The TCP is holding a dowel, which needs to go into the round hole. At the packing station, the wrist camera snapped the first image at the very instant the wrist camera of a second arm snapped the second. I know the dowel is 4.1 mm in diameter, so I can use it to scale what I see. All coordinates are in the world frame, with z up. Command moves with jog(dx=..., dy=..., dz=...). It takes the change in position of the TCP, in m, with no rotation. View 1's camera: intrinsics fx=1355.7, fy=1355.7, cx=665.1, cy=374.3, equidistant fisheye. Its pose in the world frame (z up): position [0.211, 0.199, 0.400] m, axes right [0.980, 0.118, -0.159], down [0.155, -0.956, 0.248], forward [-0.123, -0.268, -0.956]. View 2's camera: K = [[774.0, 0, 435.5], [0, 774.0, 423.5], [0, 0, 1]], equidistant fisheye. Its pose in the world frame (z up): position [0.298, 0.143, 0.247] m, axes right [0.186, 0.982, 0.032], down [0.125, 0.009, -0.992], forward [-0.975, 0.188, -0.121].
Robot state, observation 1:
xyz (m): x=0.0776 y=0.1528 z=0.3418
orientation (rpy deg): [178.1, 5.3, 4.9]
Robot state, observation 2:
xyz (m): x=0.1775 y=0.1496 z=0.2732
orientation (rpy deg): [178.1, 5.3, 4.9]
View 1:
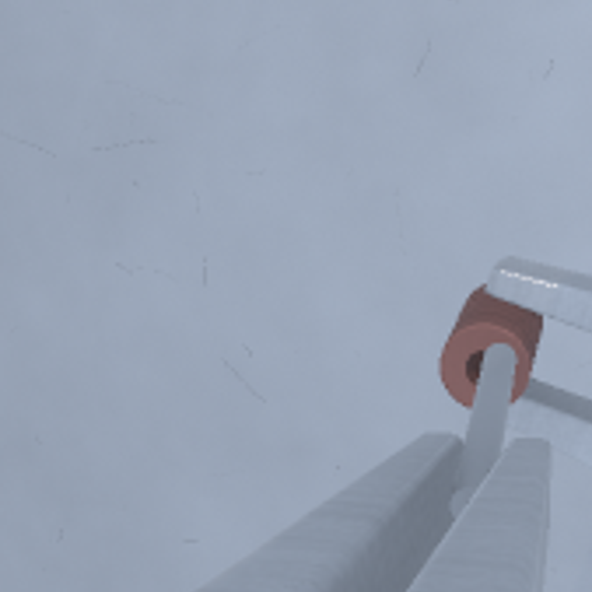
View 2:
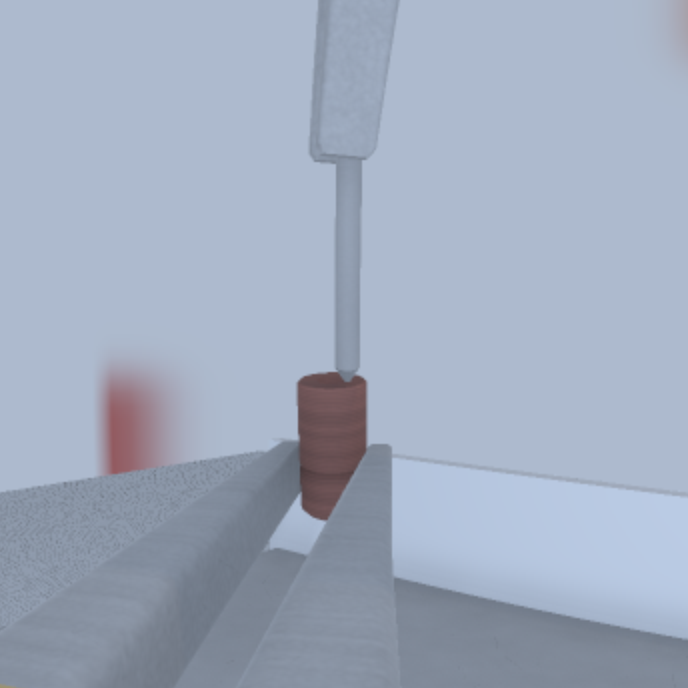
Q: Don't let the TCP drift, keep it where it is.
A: jog(dx=0.0000, dy=0.0000, dz=0.0000)

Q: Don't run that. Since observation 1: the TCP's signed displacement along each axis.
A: x=0.0999 y=-0.0032 z=-0.0686
